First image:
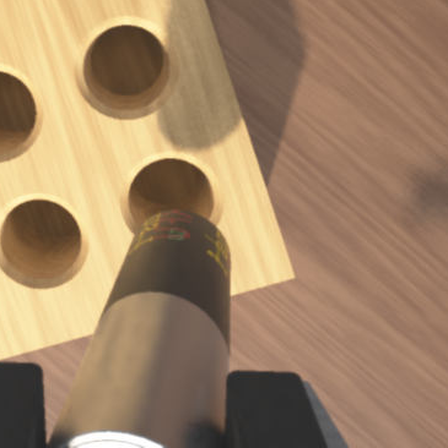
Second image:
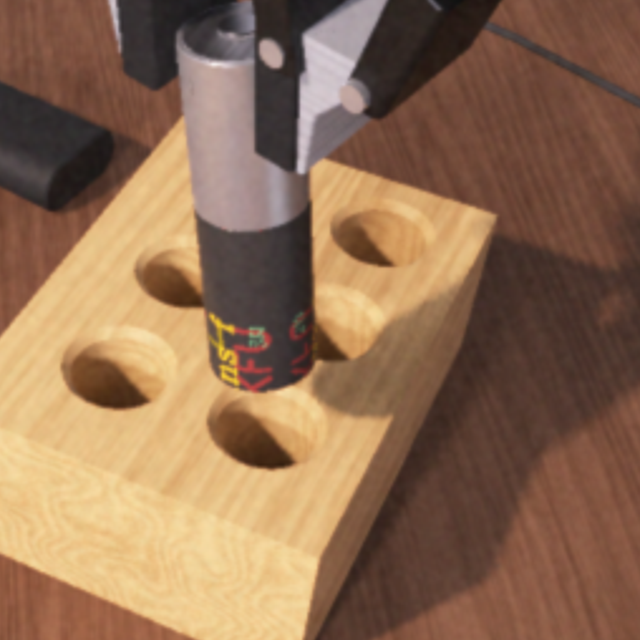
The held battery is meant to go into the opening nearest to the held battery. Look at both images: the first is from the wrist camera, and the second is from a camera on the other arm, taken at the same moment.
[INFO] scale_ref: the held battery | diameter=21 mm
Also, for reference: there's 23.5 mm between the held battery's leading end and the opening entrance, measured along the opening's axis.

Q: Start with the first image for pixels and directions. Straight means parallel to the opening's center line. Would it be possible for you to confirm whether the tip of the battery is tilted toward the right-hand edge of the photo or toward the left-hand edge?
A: It is tilted toward the right-hand edge.

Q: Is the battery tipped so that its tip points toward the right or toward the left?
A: Its tip points toward the right.

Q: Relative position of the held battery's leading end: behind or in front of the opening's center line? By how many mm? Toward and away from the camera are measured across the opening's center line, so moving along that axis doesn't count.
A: Behind, 4.9 mm

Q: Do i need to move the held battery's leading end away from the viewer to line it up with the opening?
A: No
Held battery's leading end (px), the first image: (179, 256)
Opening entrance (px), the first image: (171, 201)
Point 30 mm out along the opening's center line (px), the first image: (181, 244)
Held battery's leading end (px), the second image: (263, 357)
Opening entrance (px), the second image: (267, 424)
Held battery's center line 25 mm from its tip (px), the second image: (256, 255)
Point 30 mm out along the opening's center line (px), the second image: (282, 321)
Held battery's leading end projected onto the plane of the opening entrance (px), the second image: (252, 436)
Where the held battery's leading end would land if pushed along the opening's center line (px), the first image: (172, 221)

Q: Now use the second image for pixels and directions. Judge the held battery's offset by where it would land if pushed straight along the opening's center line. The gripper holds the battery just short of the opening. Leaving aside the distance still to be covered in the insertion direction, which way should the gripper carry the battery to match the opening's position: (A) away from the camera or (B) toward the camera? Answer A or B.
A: A

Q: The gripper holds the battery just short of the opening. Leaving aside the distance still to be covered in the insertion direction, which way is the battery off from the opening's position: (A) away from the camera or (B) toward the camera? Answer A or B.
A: B

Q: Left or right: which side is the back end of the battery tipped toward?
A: Left

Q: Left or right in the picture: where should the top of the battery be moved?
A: Right
